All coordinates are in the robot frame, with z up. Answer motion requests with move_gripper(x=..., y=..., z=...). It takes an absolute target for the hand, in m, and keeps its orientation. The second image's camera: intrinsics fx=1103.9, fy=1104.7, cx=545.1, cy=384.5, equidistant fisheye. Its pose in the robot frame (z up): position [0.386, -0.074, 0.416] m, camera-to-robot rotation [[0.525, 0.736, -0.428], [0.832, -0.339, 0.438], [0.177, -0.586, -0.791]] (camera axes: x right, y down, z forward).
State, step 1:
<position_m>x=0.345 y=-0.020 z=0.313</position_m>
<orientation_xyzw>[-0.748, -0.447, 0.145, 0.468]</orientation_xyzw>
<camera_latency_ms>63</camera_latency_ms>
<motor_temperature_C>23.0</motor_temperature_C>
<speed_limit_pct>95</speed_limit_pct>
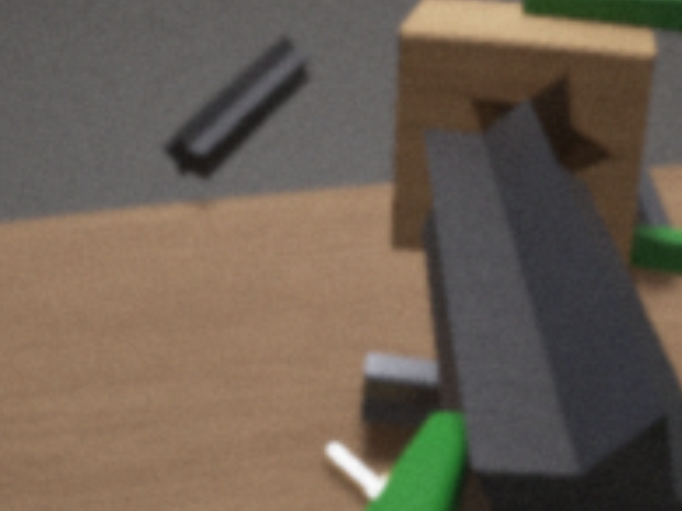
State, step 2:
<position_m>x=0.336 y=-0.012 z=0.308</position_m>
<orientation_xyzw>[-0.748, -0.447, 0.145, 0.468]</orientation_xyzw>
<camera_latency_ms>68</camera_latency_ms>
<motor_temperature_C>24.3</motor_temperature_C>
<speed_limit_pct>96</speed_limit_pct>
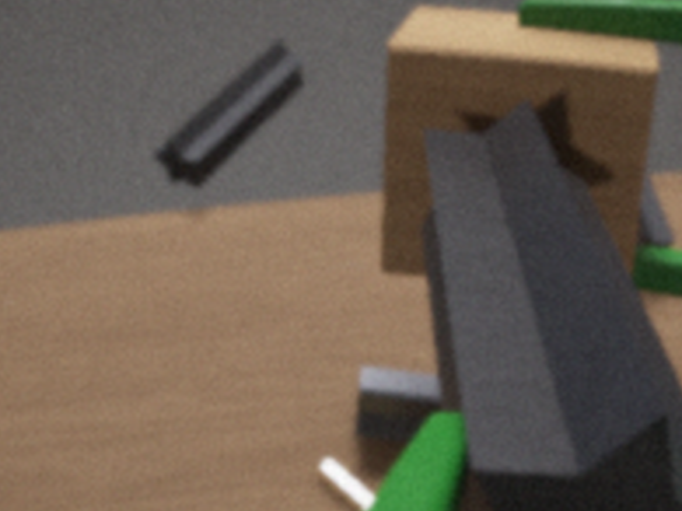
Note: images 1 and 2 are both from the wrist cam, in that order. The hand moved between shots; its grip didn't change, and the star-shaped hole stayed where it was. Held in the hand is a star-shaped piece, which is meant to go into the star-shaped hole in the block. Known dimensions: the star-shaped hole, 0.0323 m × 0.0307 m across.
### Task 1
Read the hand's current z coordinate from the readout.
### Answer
0.308
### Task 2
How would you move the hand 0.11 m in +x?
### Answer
move_gripper(x=0.446, y=-0.012, z=0.308)
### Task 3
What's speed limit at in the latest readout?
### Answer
96%
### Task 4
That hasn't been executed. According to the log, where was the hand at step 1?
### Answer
x=0.345 y=-0.020 z=0.313
